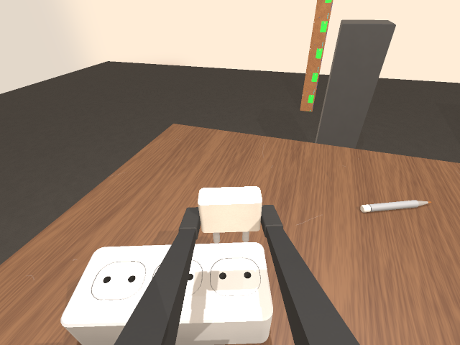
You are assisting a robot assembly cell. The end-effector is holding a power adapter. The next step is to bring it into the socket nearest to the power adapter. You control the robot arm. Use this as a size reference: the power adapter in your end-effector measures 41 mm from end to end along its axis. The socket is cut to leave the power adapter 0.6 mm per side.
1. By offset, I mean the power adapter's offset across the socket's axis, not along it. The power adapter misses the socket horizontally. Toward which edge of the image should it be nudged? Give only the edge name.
right
